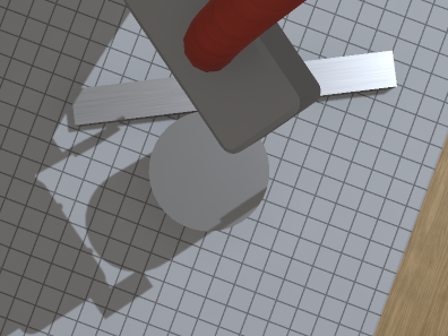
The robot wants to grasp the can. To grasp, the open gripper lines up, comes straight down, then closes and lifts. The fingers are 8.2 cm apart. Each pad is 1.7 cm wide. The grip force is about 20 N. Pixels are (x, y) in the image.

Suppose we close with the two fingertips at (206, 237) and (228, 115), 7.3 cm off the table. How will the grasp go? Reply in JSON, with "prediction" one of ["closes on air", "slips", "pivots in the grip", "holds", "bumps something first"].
{"prediction": "holds"}
